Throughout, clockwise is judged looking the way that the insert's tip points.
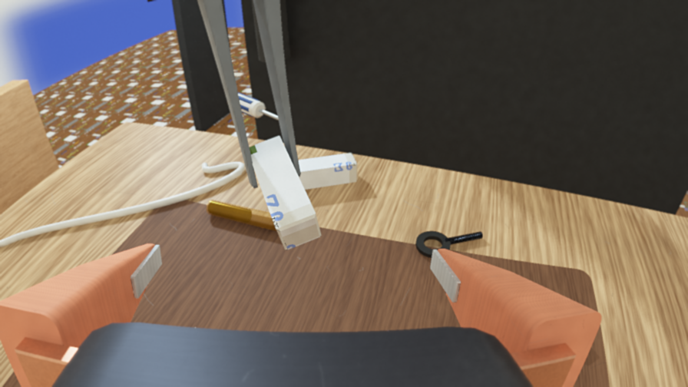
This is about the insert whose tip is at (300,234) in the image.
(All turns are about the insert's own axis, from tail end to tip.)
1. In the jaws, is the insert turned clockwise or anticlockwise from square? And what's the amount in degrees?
Clockwise, 10°
